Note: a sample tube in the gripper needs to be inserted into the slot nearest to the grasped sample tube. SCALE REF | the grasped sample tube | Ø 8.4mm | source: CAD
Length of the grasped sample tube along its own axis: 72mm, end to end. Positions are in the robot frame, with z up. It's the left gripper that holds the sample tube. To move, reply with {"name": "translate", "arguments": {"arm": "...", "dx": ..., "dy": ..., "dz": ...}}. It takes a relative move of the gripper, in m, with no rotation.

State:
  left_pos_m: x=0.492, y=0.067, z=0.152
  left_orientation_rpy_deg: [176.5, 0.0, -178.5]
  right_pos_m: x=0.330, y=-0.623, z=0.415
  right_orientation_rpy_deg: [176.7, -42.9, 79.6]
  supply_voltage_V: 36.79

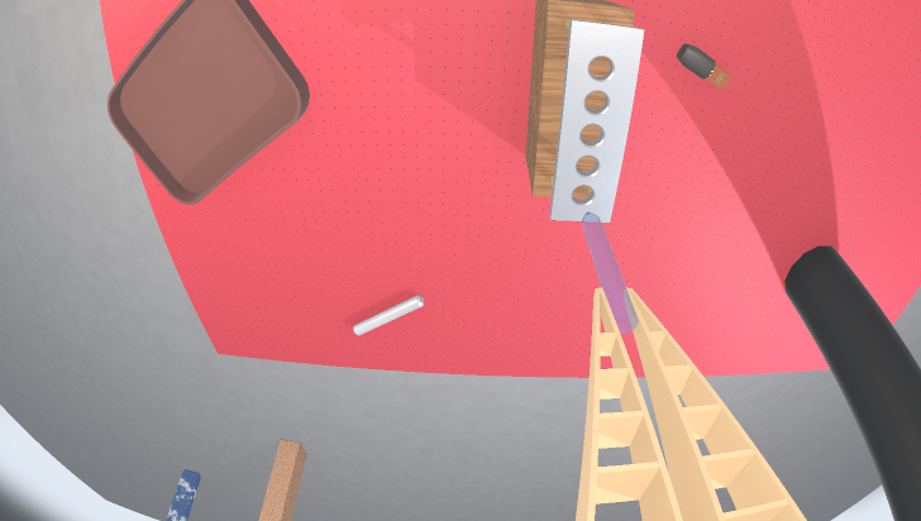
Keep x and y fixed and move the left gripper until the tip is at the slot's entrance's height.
{"name": "translate", "arguments": {"arm": "left", "dx": 0.000, "dy": 0.000, "dz": -0.011}}

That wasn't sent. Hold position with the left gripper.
{"name": "translate", "arguments": {"arm": "left", "dx": 0.000, "dy": 0.000, "dz": 0.000}}
